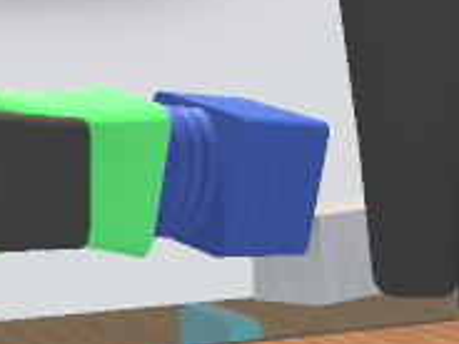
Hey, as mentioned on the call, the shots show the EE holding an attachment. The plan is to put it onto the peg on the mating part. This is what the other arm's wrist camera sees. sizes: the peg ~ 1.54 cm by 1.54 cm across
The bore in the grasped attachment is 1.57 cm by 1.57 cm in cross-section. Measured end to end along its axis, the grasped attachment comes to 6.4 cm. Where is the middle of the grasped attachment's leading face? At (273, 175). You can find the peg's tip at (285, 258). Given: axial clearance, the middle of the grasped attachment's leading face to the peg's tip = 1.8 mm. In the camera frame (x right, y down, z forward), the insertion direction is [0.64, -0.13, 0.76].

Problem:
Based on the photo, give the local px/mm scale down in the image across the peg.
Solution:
5.8
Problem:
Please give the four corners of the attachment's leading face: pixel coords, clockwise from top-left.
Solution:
(240, 96), (332, 123), (307, 257), (218, 222)
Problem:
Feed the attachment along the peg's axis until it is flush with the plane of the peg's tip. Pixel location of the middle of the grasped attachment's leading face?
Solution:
(280, 174)
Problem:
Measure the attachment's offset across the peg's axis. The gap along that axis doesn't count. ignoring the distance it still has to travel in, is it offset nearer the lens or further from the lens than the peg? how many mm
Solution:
nearer the lens, 1 mm
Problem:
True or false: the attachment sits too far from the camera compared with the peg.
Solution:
False
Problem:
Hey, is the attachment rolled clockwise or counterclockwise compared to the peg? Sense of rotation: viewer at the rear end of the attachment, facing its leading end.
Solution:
Clockwise
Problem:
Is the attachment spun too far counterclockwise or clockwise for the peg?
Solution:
Clockwise
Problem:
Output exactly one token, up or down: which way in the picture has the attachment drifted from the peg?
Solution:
up
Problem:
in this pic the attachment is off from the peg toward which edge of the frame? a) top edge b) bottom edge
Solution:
a
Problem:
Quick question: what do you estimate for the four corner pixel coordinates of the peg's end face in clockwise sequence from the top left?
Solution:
(250, 212), (318, 215), (321, 305), (254, 299)
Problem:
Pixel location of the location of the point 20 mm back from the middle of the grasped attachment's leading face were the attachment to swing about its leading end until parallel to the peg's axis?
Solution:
(191, 183)
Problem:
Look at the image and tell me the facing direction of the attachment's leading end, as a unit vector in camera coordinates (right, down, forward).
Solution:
[0.70, -0.04, 0.71]
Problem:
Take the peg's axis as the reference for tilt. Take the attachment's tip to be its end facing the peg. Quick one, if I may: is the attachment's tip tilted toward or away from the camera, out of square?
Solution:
Toward
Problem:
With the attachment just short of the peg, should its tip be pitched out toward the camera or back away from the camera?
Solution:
Back away from the camera
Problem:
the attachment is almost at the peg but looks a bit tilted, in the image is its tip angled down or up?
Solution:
its tip is angled down.
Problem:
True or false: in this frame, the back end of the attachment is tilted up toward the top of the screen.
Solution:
True
